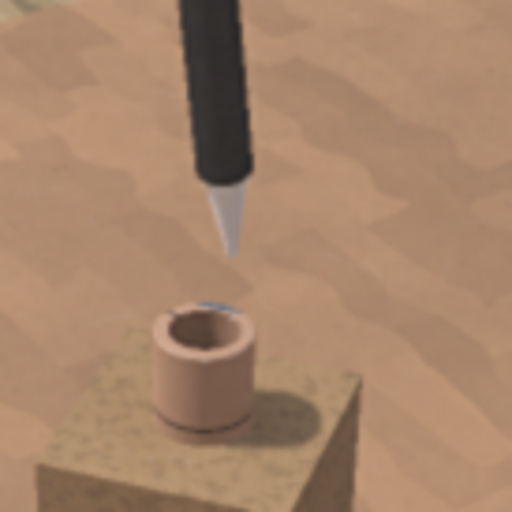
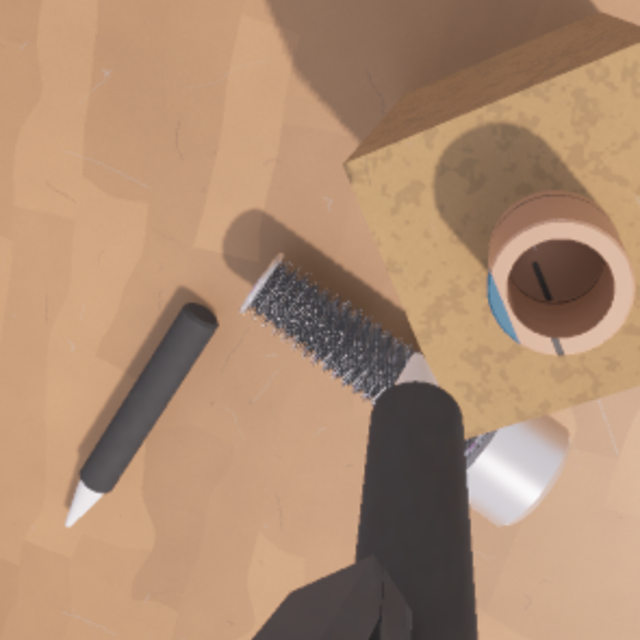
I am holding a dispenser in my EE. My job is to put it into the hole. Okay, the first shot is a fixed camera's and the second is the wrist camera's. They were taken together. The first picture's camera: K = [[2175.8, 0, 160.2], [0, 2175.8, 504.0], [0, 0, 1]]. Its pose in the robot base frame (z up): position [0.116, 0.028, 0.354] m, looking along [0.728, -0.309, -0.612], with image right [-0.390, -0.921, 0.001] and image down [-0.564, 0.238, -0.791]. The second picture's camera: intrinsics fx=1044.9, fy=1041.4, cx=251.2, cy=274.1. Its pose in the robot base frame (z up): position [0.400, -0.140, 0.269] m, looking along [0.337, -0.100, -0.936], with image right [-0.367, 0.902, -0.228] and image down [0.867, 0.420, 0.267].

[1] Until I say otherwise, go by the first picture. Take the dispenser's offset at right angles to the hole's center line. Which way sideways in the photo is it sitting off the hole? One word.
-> right

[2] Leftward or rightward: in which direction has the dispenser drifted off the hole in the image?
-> Rightward

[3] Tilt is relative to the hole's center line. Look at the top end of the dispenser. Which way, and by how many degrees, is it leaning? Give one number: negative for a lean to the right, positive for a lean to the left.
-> +6°

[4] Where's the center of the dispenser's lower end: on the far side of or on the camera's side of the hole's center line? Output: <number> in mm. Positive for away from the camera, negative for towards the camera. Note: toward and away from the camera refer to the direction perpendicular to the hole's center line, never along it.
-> 20.5

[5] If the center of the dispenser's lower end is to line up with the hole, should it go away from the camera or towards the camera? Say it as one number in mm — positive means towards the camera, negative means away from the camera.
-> 20.5
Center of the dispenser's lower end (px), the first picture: (233, 255)
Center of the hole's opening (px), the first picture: (204, 329)
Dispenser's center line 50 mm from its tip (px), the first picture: (210, 21)
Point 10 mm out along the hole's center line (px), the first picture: (205, 285)
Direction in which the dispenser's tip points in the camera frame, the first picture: [0.10, 0.79, 0.61]
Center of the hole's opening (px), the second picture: (559, 289)
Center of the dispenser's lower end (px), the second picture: (417, 358)
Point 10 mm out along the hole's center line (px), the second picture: (563, 310)
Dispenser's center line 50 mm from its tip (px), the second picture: (413, 575)
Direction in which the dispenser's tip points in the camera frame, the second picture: [0.16, -0.34, 0.93]
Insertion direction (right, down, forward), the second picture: [0.23, -0.27, 0.94]
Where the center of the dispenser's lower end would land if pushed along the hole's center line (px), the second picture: (420, 348)
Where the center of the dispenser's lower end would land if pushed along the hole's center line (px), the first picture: (232, 273)

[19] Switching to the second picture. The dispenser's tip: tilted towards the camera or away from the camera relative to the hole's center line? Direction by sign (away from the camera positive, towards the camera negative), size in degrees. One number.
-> -4

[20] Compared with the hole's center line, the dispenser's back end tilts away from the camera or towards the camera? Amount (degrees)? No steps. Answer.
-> Away, 4 deg
